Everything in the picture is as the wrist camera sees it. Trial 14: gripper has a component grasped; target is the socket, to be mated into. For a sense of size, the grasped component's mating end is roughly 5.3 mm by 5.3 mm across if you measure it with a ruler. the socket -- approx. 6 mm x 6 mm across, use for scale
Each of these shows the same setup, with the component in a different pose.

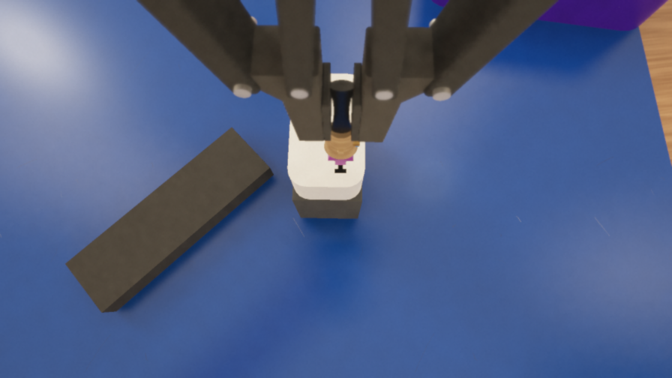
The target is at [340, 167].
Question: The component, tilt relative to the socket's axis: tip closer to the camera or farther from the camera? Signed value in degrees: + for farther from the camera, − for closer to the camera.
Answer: 0
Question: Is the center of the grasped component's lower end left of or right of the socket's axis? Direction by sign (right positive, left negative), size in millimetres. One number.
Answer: 0
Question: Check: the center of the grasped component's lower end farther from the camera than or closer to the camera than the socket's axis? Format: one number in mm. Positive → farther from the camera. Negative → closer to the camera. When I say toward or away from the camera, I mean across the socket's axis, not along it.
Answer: 0

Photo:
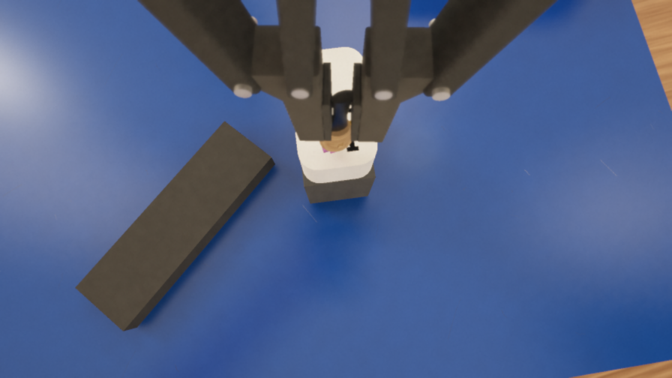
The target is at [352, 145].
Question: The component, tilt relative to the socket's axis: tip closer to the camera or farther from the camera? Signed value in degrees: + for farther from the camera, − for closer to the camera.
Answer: 5
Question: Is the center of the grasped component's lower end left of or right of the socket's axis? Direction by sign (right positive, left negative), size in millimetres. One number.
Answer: -9
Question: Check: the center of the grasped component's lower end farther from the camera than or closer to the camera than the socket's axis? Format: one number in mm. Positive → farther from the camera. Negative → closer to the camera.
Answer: -2

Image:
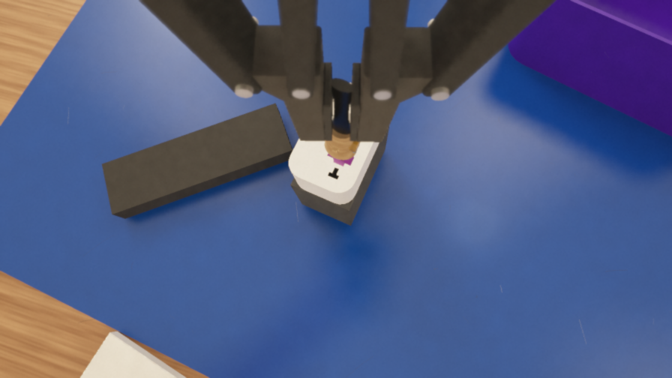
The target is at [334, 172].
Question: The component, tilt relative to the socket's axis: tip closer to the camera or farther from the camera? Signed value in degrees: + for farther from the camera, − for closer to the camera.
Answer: 1
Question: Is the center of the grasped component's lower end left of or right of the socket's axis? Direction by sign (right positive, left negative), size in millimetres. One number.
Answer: 4
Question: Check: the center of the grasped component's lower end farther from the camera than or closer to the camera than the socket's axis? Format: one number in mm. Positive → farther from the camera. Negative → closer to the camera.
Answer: -3

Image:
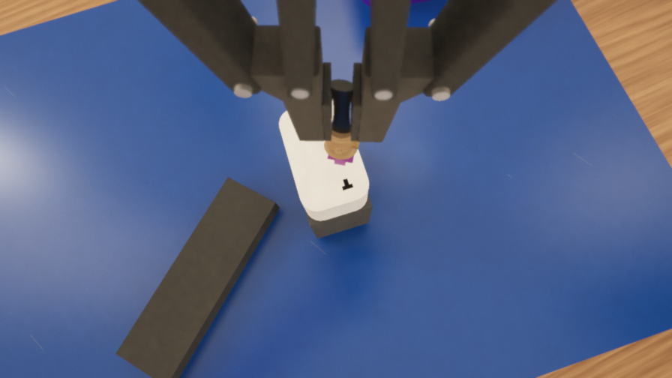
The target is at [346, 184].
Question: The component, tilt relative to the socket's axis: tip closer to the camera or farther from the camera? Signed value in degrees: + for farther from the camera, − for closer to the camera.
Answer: 1
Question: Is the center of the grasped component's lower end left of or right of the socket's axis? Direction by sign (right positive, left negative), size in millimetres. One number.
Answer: -2
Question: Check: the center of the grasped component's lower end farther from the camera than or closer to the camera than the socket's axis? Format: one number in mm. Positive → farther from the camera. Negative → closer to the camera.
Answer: 3

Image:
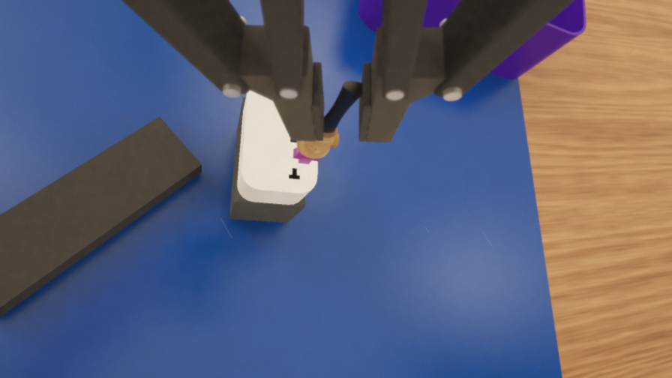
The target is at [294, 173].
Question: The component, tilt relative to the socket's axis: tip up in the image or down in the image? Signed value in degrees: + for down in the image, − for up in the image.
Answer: 0
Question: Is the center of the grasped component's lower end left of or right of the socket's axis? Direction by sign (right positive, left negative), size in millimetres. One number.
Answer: 0
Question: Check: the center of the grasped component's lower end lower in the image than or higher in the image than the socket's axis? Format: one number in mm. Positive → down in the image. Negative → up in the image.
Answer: -1

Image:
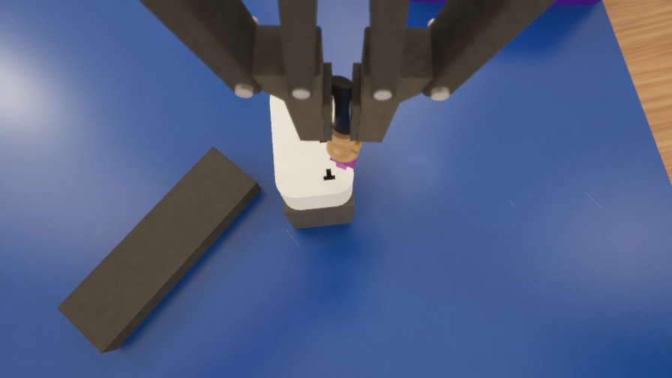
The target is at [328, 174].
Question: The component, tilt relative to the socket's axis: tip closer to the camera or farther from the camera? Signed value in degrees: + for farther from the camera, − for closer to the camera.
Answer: -2
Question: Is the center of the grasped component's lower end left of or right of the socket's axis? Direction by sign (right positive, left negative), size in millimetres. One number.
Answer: 7
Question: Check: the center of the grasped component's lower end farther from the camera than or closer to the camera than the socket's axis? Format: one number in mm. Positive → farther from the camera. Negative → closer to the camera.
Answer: 2
